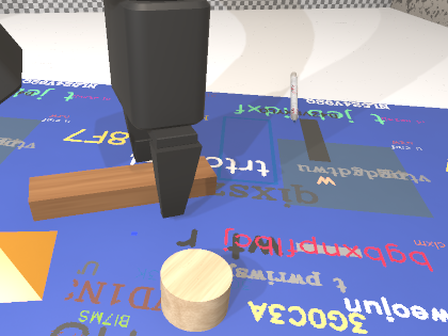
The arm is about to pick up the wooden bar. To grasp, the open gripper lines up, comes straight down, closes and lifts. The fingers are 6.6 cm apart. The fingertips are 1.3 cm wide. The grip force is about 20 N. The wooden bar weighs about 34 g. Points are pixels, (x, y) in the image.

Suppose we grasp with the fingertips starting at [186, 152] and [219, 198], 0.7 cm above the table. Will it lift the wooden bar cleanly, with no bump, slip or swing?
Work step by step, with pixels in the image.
Way in: clear.
The fingers overlap it by 0.9 cm from their tips.
Width at the pads: 2.8 cm
Once gripped, the pads press on it head-on.
Weight: about 34 g
Center of mass: [125, 186], 5.9 cm horizontally from the middle of where it's gripped
The pads can hold that.
Answer: Yes.
